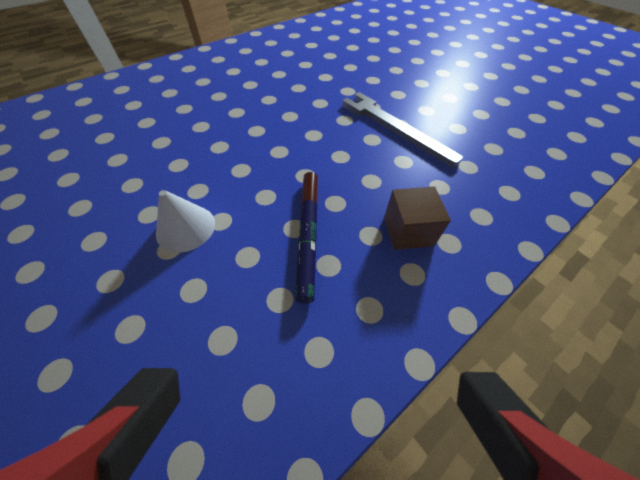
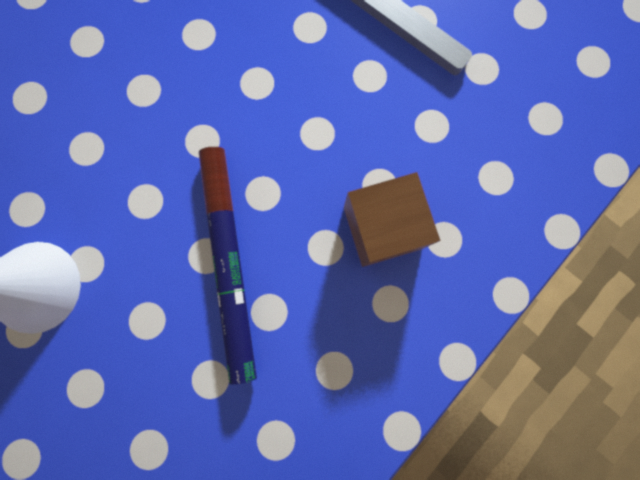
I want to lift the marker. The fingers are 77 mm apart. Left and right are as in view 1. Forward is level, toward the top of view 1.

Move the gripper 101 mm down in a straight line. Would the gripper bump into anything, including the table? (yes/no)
no
